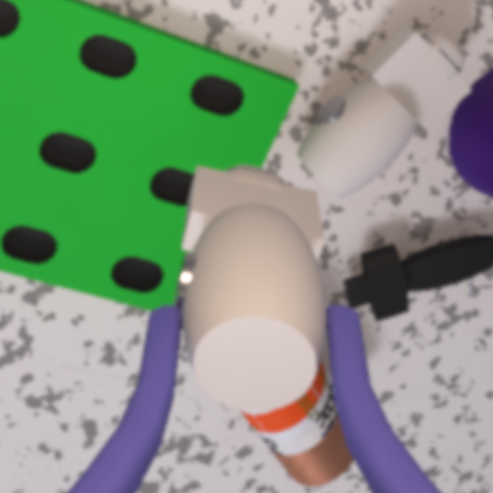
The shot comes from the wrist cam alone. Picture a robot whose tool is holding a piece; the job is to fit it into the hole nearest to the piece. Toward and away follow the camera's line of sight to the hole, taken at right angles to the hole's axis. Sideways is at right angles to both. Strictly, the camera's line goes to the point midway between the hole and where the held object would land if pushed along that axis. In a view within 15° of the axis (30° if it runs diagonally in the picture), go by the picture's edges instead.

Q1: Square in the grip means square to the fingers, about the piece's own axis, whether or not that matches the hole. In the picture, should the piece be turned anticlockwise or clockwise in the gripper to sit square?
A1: anticlockwise
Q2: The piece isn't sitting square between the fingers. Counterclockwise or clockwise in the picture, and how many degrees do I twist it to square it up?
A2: Counterclockwise, 14°
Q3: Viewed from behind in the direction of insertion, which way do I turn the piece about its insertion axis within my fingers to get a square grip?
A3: Anticlockwise
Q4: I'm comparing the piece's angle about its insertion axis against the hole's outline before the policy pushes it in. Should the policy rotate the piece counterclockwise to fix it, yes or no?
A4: No.
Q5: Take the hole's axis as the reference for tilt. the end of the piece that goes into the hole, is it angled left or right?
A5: right
